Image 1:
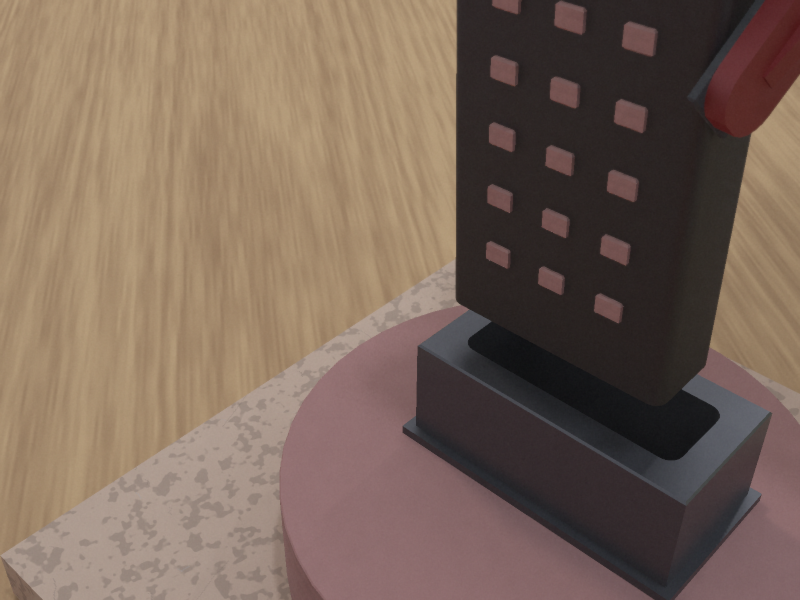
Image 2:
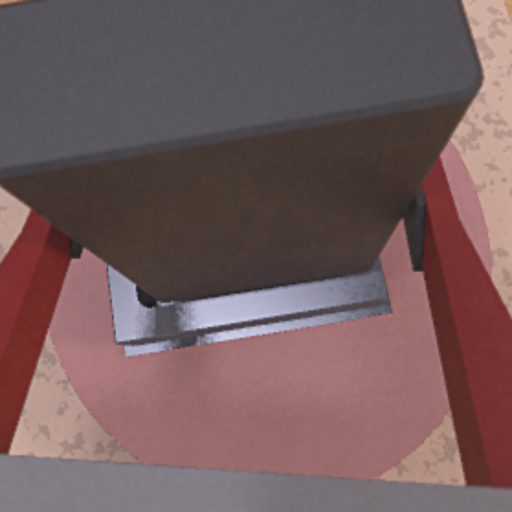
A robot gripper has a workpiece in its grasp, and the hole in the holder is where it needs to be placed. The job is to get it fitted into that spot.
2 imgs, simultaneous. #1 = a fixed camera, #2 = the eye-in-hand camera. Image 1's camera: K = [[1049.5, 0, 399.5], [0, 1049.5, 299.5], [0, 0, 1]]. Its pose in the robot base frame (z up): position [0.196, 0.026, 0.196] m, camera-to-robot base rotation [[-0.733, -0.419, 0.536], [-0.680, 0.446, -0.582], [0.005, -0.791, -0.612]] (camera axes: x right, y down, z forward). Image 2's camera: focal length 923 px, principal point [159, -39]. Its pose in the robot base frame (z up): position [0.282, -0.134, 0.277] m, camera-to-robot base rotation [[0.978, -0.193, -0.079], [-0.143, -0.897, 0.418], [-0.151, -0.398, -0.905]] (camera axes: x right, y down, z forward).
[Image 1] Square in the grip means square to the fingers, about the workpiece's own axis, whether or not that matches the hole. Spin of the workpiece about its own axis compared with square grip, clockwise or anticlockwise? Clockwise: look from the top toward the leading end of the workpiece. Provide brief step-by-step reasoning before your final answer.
Across its leading end, its midline runs from [481, 283] to [681, 385]
Square in the fingers, that would run from [496, 274] to [666, 397]
So it's rolled about 11° anticlockwise
Answer: Anticlockwise
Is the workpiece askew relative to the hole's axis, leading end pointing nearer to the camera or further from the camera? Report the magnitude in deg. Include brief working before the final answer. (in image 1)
If it were straight, the workpiece would be seen about 51° from end-on
It's seen about 51° from end-on
Its top leans 51 - 51 = 0°
Answer: 0°
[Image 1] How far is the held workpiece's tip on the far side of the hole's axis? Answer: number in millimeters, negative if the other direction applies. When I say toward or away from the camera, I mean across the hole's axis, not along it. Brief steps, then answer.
Leading end at [575, 331], hole at [588, 376]
Gap along the axis ≈ 8.0 mm
Pushed straight in, it lands at [570, 363]
Its miss has a component of 10.4 px further from the camera
Scale that way ≈ 3.4 px/mm
Offset = 10.4 / 3.4 = 3.1 mm
Answer: +3.1
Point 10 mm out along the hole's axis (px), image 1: [594, 336]
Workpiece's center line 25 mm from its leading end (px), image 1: [585, 220]
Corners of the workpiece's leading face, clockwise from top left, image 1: [455, 301], [506, 266], [705, 363], [657, 409]
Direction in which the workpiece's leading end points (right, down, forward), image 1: [0.03, 0.79, 0.61]
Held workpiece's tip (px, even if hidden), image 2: [257, 245]
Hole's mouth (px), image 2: [238, 249]
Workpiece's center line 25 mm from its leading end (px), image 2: [253, 226]
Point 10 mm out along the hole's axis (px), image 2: [234, 244]
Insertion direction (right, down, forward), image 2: [0.15, 0.40, 0.90]
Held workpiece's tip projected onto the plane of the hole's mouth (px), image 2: [259, 250]
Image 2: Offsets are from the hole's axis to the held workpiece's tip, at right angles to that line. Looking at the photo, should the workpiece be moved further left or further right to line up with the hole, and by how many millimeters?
Further left, 4.8 mm
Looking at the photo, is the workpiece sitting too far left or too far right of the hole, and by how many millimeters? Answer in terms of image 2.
Too far right, 4.8 mm
